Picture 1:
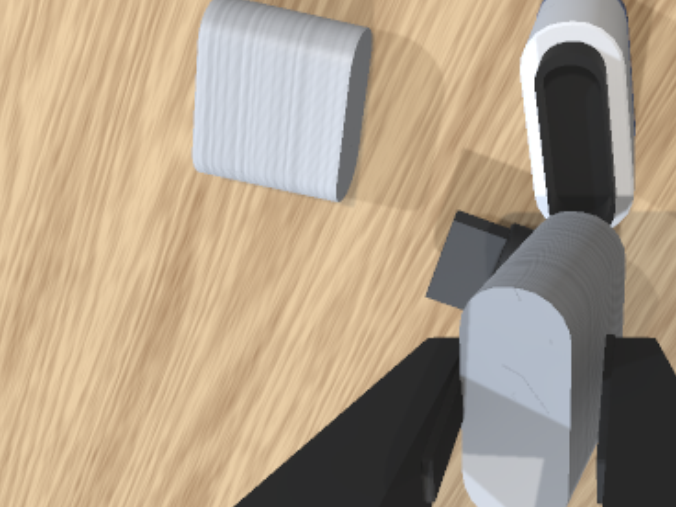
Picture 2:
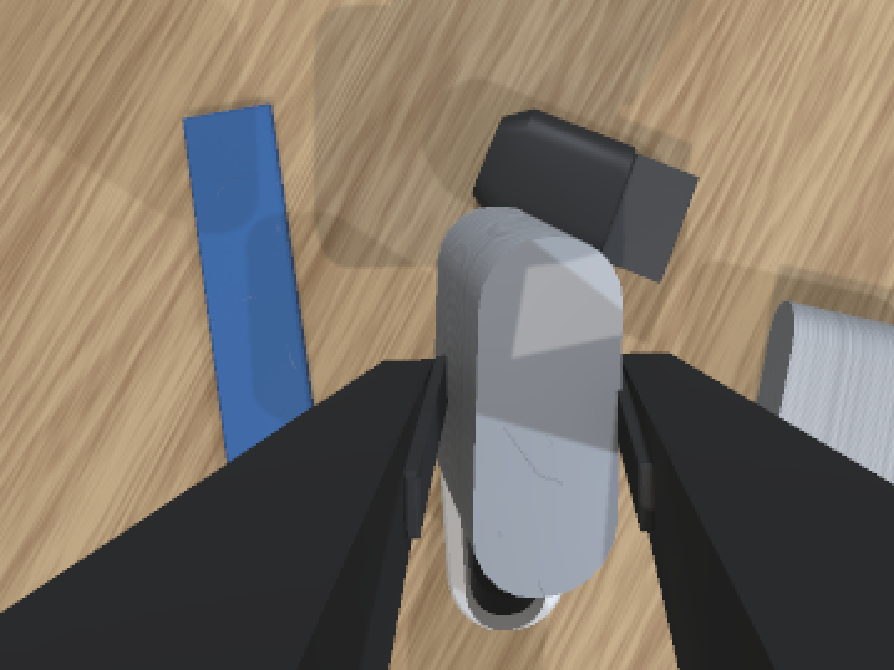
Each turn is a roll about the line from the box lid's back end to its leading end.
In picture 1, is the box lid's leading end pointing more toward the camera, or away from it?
Away
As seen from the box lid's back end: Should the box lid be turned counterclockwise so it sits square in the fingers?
Yes
